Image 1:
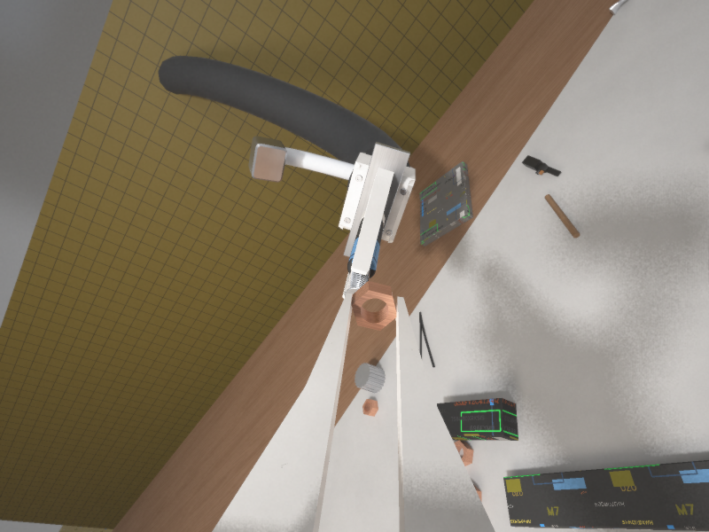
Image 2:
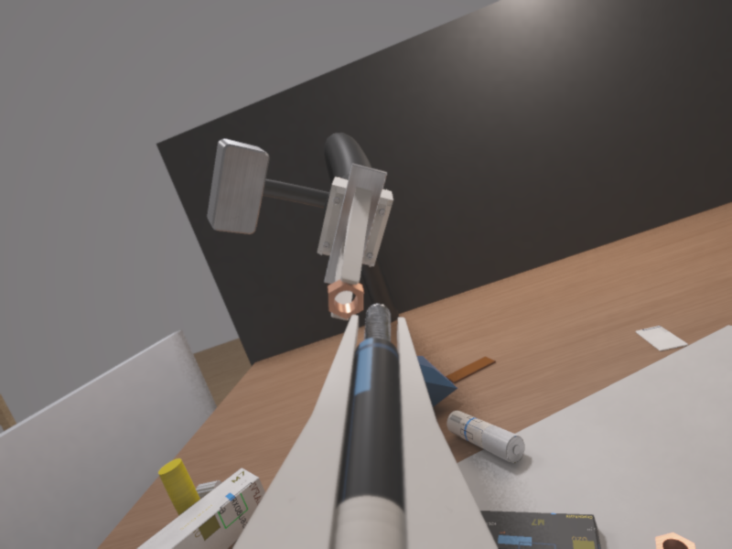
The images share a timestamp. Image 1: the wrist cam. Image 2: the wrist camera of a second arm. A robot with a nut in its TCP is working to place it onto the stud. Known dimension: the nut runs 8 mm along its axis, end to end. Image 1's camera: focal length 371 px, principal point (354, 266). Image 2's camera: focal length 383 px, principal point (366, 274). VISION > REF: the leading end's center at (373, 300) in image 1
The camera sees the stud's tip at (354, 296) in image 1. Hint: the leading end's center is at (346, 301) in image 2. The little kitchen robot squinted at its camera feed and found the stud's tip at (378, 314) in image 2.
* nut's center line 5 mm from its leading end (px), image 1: (374, 306)
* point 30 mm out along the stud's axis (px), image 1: (344, 339)
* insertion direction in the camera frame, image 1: [0.14, -0.51, 0.85]
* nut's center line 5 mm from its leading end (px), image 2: (345, 297)
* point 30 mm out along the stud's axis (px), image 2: (379, 279)
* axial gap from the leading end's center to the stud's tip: 19.2 mm
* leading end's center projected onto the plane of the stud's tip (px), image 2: (341, 326)
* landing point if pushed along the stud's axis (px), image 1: (377, 275)
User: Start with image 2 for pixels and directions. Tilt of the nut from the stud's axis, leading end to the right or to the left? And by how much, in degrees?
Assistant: 9° right
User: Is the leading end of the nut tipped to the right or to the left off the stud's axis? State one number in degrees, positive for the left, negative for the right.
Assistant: -9
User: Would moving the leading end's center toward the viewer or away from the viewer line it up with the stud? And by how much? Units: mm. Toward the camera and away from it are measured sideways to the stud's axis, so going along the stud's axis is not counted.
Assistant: 8.1 mm toward
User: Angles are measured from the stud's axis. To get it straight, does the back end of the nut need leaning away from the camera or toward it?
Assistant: Toward the camera
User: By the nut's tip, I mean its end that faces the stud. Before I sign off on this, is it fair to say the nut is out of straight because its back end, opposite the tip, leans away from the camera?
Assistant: Yes
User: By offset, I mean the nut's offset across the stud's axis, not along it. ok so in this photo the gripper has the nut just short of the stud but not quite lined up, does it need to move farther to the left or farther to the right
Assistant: farther to the right
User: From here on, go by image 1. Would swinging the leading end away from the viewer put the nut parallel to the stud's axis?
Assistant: no
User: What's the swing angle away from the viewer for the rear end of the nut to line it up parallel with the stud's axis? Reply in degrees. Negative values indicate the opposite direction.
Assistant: 9
